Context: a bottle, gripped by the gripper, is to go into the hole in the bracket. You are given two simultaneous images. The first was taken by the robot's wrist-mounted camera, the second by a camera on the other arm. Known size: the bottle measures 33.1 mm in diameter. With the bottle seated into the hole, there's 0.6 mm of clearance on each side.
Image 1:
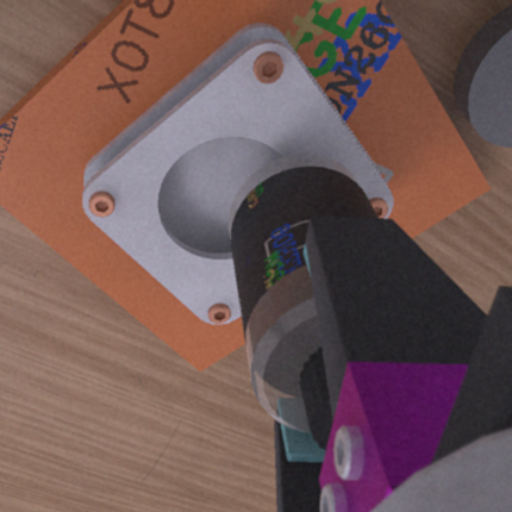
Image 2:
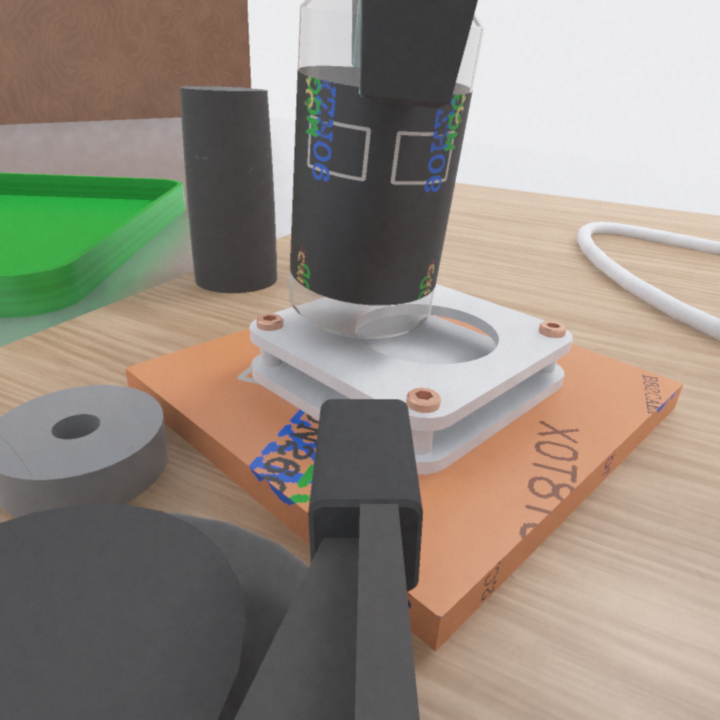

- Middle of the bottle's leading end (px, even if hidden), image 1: (296, 216)
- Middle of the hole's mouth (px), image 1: (227, 202)
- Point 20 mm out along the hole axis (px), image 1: (237, 248)
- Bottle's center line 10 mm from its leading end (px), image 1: (302, 236)
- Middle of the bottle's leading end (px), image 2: (359, 307)
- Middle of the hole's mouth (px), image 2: (426, 330)
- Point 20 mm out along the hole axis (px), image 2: (434, 249)
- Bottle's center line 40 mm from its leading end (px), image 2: (380, 126)
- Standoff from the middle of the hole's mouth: 5.5 mm
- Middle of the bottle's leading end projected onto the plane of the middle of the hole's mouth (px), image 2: (358, 328)
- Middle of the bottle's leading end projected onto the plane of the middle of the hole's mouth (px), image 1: (291, 204)
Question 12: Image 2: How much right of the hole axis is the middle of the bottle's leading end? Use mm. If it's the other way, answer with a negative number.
-16.2
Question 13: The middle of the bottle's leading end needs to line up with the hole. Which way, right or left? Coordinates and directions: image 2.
Right
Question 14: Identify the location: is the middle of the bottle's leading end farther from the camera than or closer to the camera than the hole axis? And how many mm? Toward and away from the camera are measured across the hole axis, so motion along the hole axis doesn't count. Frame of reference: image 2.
Closer, 1.5 mm
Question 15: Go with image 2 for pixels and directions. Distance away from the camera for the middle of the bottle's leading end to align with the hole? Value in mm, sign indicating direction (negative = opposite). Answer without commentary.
1.5
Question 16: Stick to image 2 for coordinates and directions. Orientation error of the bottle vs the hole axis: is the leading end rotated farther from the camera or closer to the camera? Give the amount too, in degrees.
Farther, 5°
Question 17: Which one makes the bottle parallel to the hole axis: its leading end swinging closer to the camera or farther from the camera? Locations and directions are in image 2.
Closer
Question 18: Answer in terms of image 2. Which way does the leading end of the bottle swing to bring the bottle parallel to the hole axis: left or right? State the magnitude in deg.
Right, 4°
